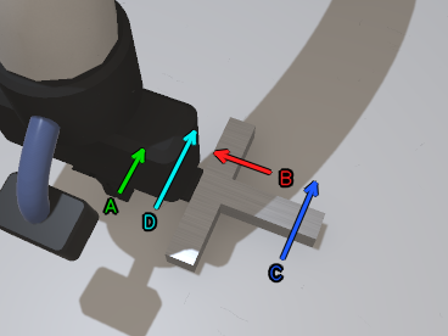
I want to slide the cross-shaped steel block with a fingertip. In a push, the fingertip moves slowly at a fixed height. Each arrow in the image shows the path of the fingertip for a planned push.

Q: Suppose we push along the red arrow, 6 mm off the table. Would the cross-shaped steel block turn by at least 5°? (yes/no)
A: yes
